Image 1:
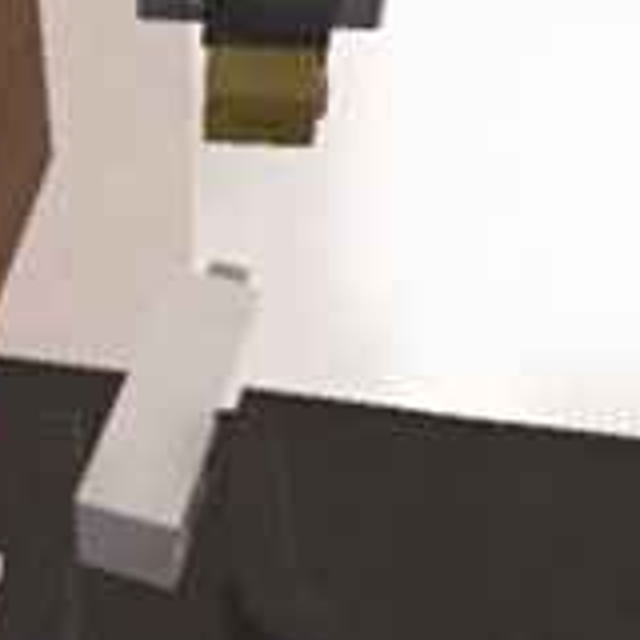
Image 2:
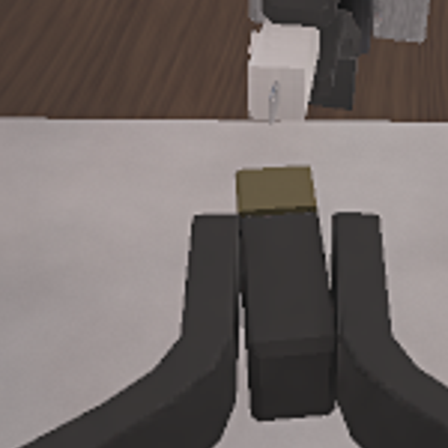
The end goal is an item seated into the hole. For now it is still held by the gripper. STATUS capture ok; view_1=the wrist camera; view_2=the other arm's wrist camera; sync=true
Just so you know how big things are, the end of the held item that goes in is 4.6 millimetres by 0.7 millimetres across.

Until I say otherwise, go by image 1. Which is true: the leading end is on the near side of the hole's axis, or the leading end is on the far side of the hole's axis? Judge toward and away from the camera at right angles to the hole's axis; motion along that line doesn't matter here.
near side

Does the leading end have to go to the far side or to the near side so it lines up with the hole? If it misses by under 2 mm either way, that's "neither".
neither

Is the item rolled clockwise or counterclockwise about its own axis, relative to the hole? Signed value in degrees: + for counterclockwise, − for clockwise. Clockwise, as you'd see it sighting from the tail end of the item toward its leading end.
0
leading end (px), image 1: (231, 266)

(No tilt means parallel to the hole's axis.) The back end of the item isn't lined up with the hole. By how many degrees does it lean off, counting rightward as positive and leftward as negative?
-13°
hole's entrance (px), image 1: (260, 122)
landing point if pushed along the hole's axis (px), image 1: (236, 113)
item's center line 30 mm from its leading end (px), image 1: (143, 497)
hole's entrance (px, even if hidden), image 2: (273, 203)
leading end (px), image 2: (271, 112)

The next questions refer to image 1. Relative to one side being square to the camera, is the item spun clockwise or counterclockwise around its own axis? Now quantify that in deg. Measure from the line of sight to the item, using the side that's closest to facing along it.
Hard to tell from this view: probably between 10 deg clockwise and 27 deg counterclockwise. A closer look or another angle would help.

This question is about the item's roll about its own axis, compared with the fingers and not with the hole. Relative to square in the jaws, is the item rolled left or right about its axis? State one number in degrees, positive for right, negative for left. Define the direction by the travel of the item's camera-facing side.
3
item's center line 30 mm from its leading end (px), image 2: (293, 34)
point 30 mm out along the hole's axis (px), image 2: (256, 59)
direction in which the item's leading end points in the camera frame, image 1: [0.27, -0.58, 0.77]
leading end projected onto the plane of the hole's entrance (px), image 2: (284, 217)

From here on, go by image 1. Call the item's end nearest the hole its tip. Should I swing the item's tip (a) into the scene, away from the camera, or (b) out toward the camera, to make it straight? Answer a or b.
b

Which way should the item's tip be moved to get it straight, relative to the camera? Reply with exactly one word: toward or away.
toward
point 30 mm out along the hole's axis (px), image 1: (256, 352)

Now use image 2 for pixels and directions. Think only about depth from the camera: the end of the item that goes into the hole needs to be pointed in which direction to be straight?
Away from the camera

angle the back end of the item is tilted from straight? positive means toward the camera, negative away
-15°
